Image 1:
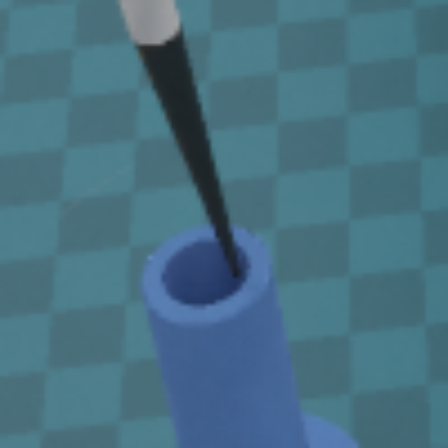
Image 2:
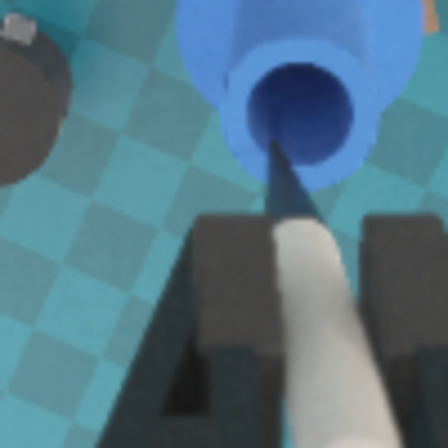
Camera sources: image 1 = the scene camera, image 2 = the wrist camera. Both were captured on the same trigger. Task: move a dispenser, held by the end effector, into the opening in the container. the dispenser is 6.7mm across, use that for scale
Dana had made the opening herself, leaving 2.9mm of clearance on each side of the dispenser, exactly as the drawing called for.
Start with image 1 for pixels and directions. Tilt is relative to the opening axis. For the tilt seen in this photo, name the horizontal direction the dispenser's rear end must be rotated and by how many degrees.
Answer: Right, 5°

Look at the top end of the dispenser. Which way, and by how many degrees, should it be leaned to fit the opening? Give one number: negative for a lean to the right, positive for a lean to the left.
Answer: -5°

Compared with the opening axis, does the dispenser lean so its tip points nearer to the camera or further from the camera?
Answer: nearer

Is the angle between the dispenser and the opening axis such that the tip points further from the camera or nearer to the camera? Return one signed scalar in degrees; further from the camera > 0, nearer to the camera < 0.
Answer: -3

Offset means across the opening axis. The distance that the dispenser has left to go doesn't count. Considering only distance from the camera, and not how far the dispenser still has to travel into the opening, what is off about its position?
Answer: It is too close to the camera
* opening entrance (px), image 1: (206, 272)
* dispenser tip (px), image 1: (237, 273)
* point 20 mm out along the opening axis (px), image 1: (184, 172)
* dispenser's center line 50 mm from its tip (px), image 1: (150, 12)
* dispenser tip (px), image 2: (273, 144)
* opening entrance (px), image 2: (299, 114)
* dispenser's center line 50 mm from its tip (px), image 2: (302, 263)
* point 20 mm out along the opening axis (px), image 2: (299, 164)
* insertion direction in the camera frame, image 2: [0.06, -0.14, 0.99]
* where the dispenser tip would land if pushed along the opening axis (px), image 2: (273, 144)
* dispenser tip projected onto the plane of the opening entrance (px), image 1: (237, 274)

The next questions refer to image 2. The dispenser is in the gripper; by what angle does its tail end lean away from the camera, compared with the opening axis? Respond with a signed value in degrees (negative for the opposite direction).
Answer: -4

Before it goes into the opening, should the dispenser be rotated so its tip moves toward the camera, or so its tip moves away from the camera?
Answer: It should be rotated so its tip moves toward the camera.
